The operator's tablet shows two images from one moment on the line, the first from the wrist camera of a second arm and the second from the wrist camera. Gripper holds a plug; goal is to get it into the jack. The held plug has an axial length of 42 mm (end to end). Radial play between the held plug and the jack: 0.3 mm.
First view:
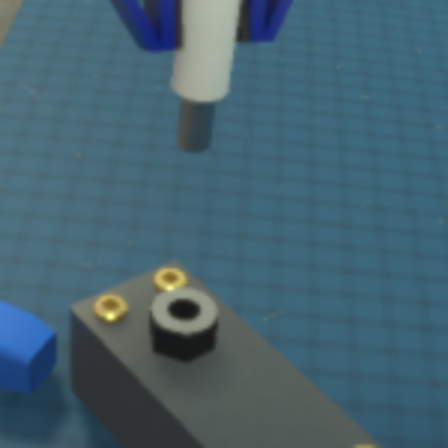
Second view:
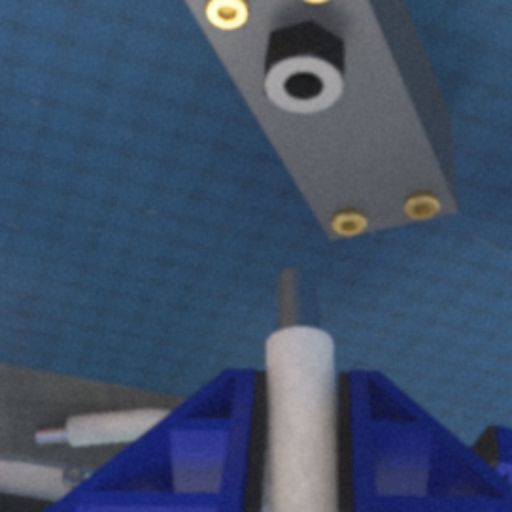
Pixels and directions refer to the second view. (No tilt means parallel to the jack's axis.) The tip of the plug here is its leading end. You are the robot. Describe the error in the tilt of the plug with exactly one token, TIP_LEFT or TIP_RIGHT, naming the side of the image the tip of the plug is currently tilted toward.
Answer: TIP_LEFT

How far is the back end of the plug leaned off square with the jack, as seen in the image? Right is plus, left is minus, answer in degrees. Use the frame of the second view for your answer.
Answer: 2.0°
